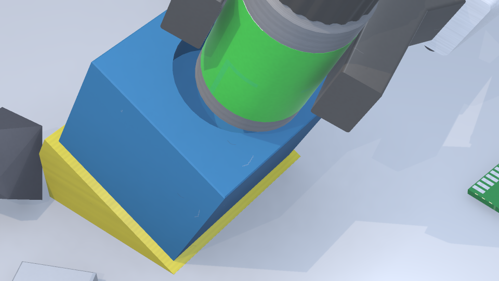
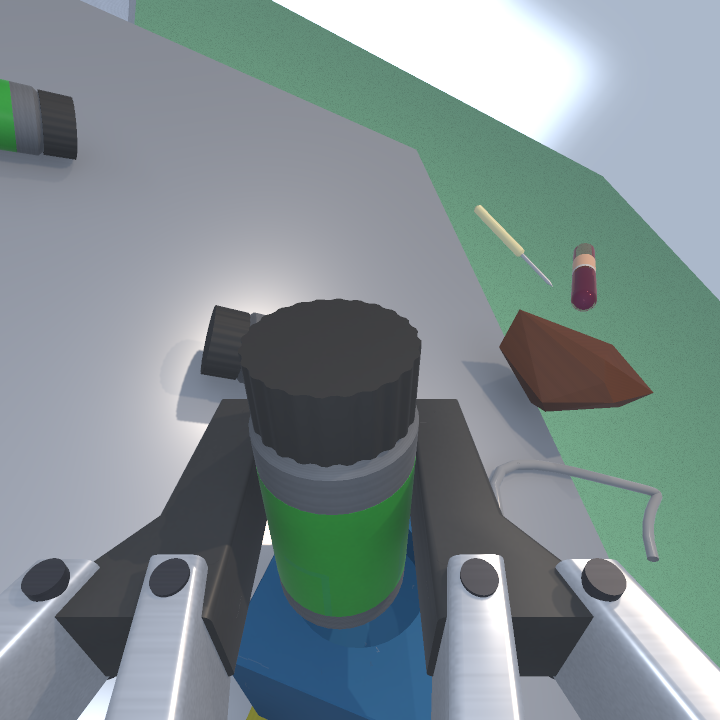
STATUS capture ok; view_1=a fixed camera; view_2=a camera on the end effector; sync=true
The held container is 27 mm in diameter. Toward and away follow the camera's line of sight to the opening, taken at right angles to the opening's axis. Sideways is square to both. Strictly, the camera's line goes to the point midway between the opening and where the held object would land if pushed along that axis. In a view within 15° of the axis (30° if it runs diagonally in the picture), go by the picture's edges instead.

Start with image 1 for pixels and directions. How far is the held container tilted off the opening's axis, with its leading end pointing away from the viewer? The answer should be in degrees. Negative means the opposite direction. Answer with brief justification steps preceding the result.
If it were straight, the held container would be seen about 37° from end-on
It's seen about 34° from end-on
Its rear end leans 37 - 34 = 3° toward the viewer, so its leading end points away from the viewer
Answer: +3
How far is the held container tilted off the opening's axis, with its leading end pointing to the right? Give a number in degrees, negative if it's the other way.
+2
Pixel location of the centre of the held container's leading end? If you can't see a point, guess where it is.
[248, 84]
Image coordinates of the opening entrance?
[233, 76]
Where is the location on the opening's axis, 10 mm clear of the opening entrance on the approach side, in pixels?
[248, 54]
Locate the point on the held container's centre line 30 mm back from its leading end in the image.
[290, 16]
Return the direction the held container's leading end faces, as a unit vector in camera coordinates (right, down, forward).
[-0.30, 0.43, 0.85]
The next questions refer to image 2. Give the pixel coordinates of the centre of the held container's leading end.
[342, 567]
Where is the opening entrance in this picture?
[359, 570]
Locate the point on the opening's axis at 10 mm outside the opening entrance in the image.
[358, 546]
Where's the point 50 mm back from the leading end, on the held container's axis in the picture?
[333, 391]
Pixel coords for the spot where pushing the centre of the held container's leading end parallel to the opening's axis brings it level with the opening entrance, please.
[342, 569]
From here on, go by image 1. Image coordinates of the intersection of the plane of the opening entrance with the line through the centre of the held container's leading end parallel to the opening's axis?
[246, 85]
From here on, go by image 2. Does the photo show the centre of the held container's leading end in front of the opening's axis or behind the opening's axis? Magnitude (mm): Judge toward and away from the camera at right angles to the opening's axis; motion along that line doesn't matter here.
Behind, 0.8 mm
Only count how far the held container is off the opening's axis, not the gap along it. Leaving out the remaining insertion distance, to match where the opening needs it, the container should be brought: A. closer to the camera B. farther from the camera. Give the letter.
A
